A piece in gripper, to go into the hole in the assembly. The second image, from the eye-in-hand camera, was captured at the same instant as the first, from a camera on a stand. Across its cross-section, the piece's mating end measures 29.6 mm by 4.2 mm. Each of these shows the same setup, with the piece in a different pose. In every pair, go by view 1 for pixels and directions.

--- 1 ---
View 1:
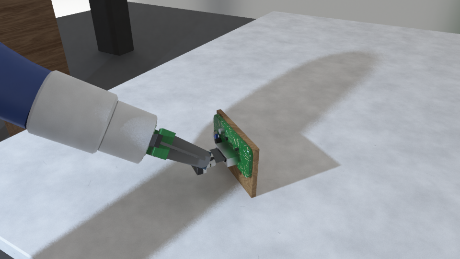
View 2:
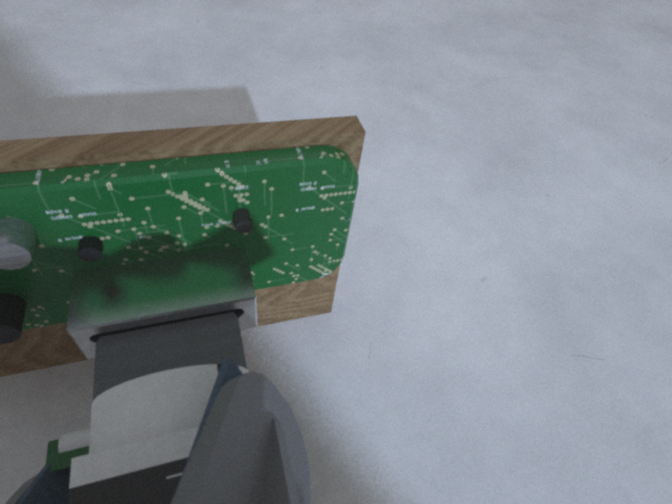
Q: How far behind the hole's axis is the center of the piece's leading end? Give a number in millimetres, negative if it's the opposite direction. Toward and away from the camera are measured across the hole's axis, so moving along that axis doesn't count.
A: 0
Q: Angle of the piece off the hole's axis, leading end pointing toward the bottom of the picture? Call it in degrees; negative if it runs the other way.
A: 0
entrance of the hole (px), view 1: (221, 155)
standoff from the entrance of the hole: 0 mm

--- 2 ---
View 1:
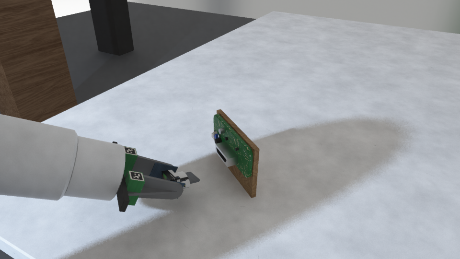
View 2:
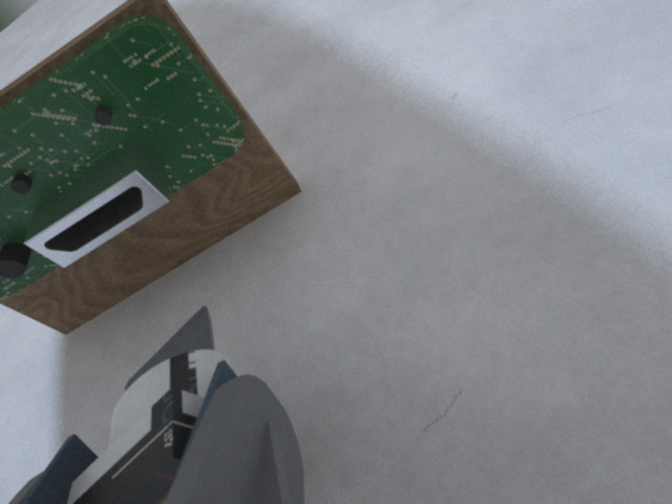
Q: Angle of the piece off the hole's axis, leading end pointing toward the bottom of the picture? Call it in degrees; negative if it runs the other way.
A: 3
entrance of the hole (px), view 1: (221, 155)
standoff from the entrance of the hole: 41 mm

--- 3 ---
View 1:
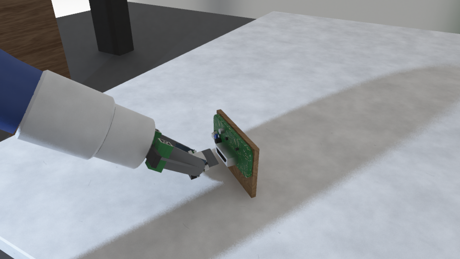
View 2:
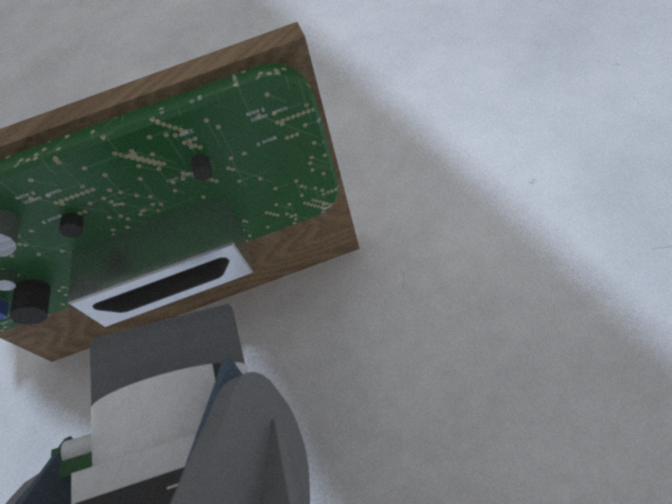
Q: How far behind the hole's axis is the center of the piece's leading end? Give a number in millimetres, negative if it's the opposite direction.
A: 1
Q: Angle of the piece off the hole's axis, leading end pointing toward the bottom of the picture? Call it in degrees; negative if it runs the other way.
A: -4
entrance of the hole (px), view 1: (221, 155)
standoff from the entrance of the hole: 9 mm

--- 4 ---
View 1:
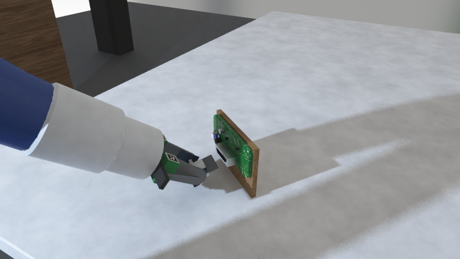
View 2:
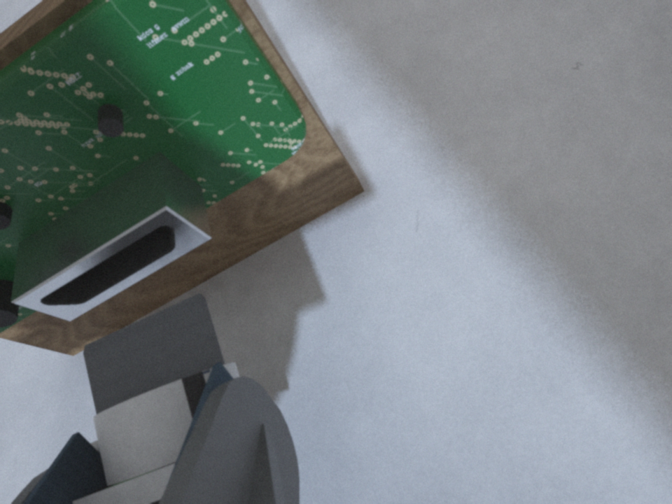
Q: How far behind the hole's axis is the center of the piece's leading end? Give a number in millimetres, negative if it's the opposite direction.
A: 5
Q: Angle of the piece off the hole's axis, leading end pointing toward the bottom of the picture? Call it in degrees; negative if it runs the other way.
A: -12
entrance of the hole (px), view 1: (221, 155)
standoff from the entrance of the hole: 9 mm
